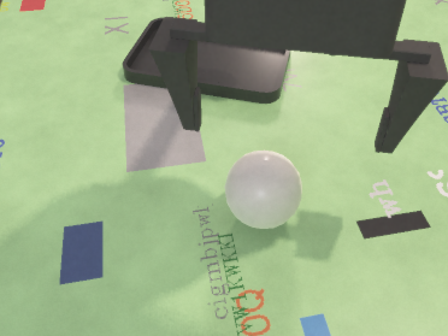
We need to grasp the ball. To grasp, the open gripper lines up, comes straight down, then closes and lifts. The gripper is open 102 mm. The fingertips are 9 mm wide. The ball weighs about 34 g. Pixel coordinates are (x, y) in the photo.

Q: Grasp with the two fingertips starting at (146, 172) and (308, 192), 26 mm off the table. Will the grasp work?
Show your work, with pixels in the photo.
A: Way in: clear.
The fingers overlap it by 22 mm from their tips.
Width at the pads: 46 mm
Once gripped, the pads press on it about 10° from head-on.
Weight: about 34 g
Center of mass: (263, 189), 1 mm horizontally from the middle of where it's gripped
The pads can hold that.
Answer: Yes
